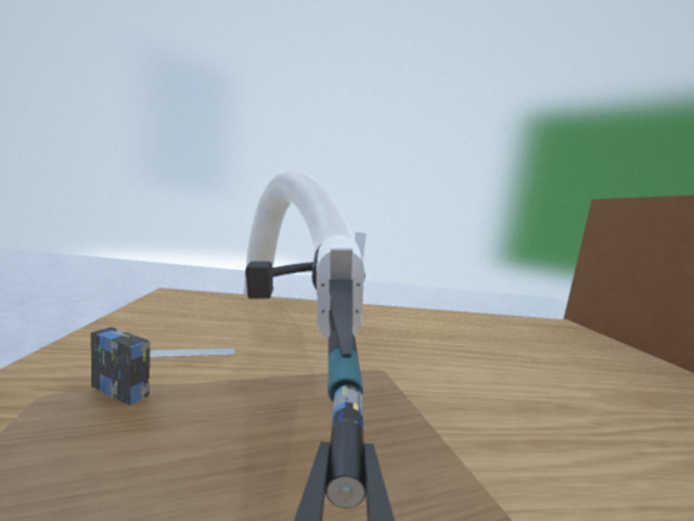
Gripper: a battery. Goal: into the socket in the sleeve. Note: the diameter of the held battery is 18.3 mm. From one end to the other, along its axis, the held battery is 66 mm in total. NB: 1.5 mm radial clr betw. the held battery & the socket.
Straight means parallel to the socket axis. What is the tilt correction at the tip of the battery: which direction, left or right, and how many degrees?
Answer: Left, 4°
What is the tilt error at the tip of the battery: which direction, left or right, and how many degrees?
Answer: Right, 4°
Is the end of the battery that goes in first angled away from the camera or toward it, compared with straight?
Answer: away
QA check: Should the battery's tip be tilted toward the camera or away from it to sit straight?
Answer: The tip should be tilted 7° toward the camera.
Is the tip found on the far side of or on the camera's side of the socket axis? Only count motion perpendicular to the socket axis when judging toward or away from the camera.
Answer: camera's side
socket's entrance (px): (345, 392)
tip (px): (348, 397)
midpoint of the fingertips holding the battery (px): (346, 447)
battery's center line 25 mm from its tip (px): (347, 425)
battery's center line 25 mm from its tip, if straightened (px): (351, 429)
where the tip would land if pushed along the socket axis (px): (347, 388)
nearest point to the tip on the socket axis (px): (346, 401)
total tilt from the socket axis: 8 degrees
